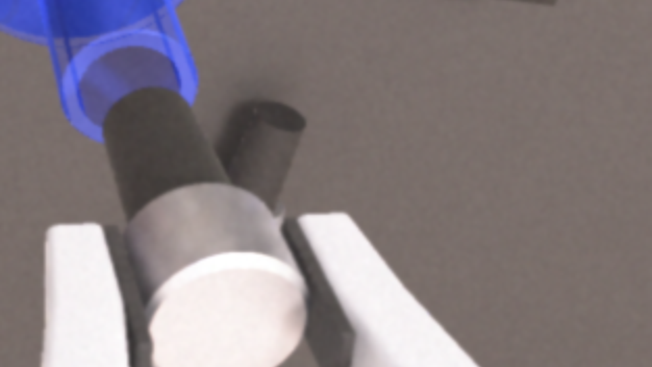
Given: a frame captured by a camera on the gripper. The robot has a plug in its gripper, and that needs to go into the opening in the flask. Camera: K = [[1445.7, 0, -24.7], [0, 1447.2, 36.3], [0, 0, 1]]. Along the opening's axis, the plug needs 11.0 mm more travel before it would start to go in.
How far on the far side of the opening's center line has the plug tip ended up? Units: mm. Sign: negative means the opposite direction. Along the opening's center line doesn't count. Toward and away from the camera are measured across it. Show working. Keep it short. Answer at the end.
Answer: Leading end at (147, 126), opening at (129, 90)
Gap along the axis ≈ 11.0 mm
Pushed straight in, it lands at (135, 85)
Its miss has a component of 2.3 px nearer to the camera
Scale that way ≈ 5.09 px/mm
Offset = 2.3 / 5.09 = 0.5 mm
Answer: -0.5
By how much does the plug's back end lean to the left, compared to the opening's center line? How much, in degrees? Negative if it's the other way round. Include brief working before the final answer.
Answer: Leading end at (147, 126)
30 mm back along its center line: (197, 250)
If it were straight, that would be at (186, 255)
The difference has a component of 11.0 px to the right
At about 7.4 px/mm, that's 11.0 / 7.4 = 1.5 mm
Its back end leans asin(1.5 / 30) = 3° that way, so its leading end points to the left
Answer: -3
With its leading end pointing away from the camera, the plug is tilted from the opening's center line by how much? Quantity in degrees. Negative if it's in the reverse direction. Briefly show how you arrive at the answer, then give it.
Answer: Leading end at (147, 126)
30 mm back along its center line: (197, 250)
If it were straight, that would be at (186, 255)
The difference has a component of 1.5 px nearer to the camera
At about 5.52 px/mm, that's 1.5 / 5.52 = 0.3 mm
Its back end leans asin(0.3 / 30) = 1° that way, so its leading end points further from the camera
Answer: 1
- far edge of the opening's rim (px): (141, 130)
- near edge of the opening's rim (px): (116, 48)
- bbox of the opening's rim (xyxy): [77, 45, 180, 132]
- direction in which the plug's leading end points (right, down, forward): [-0.12, -0.51, 0.85]
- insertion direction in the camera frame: [-0.08, -0.53, 0.84]
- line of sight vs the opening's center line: 36 degrees
